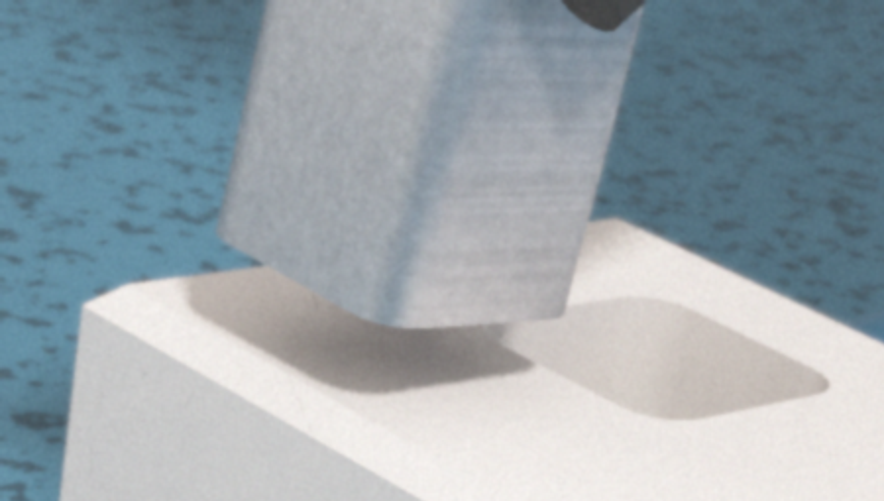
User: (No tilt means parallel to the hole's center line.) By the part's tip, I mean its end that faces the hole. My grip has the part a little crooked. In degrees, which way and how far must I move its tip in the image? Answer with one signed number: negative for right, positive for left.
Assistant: -4°
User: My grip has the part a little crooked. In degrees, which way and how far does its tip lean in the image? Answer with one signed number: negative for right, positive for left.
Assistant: 4°
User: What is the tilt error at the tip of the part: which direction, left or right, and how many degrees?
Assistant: Left, 4°
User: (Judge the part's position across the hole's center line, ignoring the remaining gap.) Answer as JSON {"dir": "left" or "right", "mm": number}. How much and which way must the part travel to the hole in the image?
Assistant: {"dir": "right", "mm": 17.0}
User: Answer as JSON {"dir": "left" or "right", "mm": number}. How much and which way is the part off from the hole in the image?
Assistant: {"dir": "left", "mm": 17.0}
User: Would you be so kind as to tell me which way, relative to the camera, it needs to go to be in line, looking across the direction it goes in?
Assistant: Away from the camera
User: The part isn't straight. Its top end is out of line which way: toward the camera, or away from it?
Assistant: away
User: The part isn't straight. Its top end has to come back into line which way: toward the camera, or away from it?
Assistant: toward
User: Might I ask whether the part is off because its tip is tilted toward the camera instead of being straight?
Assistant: Yes
